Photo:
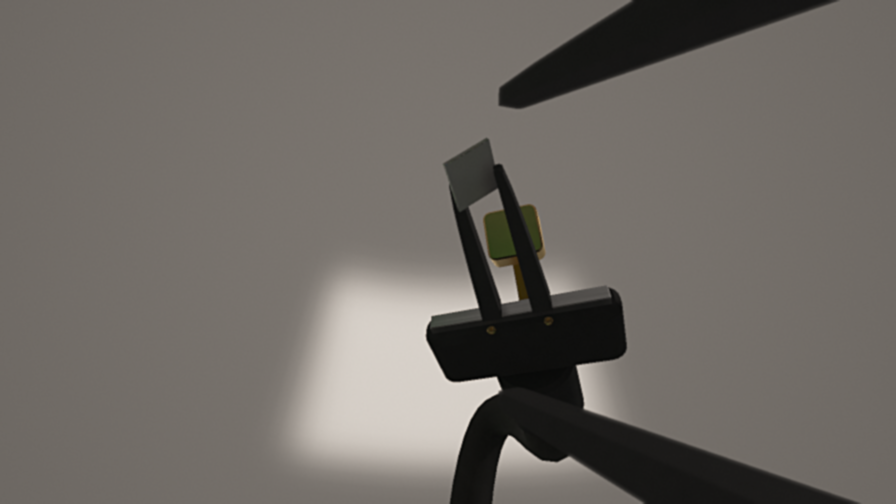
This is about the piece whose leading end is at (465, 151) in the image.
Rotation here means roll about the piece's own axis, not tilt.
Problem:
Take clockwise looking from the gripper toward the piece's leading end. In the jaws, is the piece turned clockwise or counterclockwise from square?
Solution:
clockwise

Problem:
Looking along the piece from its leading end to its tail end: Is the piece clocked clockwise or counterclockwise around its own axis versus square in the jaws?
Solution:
counterclockwise
